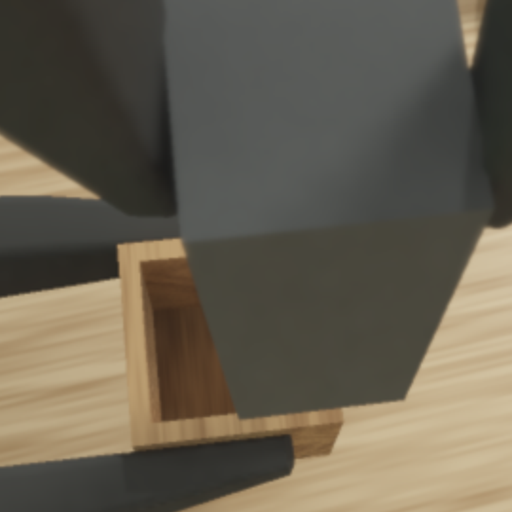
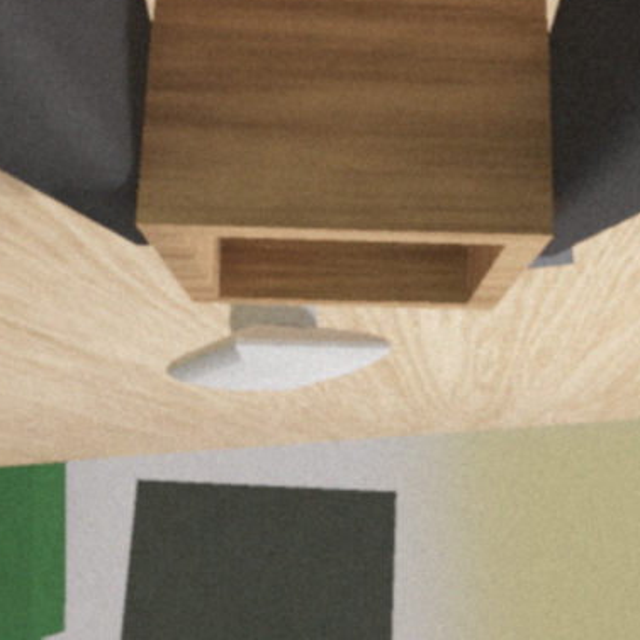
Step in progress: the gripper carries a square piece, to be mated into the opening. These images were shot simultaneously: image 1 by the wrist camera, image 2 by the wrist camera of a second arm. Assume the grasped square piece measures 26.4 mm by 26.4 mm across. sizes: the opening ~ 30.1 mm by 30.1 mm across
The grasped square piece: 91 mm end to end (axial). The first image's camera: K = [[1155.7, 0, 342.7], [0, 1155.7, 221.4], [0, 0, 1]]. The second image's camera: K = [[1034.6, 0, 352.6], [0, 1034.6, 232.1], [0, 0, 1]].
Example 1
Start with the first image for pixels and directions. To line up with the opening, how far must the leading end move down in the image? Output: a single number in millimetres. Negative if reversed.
-5.5

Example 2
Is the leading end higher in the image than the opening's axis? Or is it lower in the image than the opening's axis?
lower

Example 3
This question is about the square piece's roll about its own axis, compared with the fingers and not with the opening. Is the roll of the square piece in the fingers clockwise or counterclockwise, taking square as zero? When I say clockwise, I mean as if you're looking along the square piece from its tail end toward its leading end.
counterclockwise

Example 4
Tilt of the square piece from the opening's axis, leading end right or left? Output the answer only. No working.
right

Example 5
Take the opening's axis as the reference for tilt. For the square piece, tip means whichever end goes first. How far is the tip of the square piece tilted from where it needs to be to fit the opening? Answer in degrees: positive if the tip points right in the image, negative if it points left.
+3°

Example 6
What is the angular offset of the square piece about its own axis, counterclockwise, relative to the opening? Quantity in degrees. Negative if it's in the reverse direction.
0

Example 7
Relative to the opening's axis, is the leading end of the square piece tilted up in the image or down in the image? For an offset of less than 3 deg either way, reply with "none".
none

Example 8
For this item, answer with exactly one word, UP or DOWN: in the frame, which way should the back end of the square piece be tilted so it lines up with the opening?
UP

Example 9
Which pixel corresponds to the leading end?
[312, 329]

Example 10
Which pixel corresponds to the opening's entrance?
[228, 331]

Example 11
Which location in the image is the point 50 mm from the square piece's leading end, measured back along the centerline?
[315, 232]

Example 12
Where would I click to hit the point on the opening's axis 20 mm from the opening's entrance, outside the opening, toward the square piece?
[226, 300]

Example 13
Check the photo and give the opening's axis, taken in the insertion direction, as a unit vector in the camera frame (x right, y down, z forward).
[-0.08, 0.35, 0.93]

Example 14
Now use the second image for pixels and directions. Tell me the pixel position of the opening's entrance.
[343, 274]

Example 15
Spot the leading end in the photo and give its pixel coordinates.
[273, 492]

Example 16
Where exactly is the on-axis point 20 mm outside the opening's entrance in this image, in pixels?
[338, 466]

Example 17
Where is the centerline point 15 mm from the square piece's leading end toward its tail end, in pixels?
[264, 633]

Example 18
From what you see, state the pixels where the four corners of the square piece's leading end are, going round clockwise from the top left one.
[136, 478], [397, 491], [384, 503], [174, 493]

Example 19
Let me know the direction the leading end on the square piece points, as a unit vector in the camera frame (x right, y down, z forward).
[0.04, -0.95, 0.30]

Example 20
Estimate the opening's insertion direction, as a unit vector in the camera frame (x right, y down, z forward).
[0.02, -0.97, 0.25]

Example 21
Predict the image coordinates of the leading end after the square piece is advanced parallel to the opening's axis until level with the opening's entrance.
[282, 296]

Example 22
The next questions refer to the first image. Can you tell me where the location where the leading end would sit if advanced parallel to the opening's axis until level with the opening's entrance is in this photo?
[305, 362]

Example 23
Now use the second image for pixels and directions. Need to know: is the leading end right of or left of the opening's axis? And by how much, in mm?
left, 6.8 mm

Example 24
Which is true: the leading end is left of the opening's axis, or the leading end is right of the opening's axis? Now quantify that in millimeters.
left, 6.8 mm

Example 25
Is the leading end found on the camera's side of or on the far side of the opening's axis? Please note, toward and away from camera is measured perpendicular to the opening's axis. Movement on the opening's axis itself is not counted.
far side
